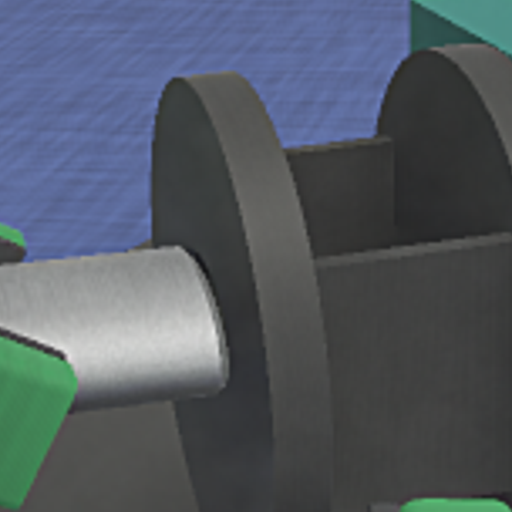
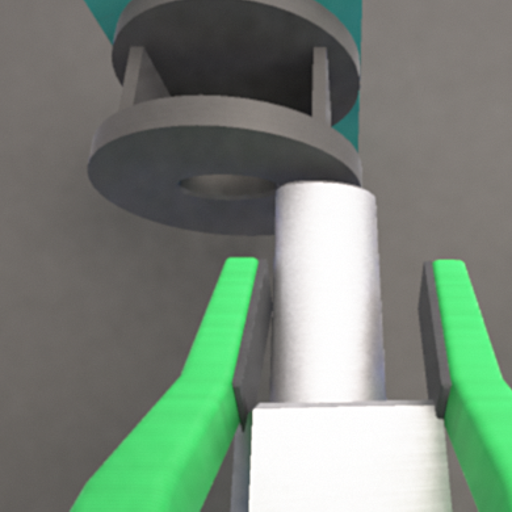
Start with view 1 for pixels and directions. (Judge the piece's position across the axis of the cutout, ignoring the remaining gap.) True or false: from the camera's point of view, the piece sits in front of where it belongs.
True
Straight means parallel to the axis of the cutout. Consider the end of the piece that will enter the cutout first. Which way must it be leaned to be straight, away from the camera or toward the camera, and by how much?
Toward the camera, 2°
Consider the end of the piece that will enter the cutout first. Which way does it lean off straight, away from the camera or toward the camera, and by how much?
Away from the camera, 2°
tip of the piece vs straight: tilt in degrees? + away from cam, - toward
+2°
